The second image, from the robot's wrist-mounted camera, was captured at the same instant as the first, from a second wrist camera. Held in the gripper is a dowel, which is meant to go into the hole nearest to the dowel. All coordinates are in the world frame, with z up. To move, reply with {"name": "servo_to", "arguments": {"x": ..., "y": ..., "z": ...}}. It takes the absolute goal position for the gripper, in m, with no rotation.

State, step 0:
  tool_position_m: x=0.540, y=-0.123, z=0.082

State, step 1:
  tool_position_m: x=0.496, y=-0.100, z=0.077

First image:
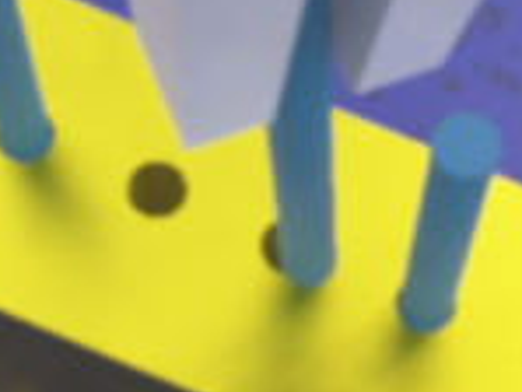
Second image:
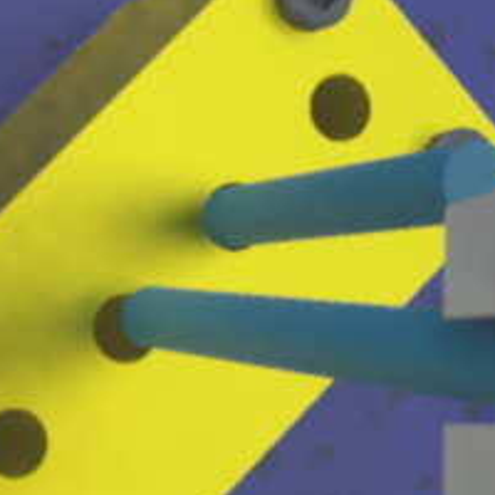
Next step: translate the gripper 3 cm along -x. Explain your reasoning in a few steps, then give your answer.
Now at x=0.496, y=-0.100, z=0.077
Move by x=-0.030, y=0.000, z=0.000
x: 0.496 - 0.030 = 0.466
y: -0.100 + 0.000 = -0.100
z: 0.077 + 0.000 = 0.077
Final answer: {"name": "servo_to", "arguments": {"x": 0.466, "y": -0.100, "z": 0.077}}

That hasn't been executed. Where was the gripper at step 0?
x=0.540, y=-0.123, z=0.082
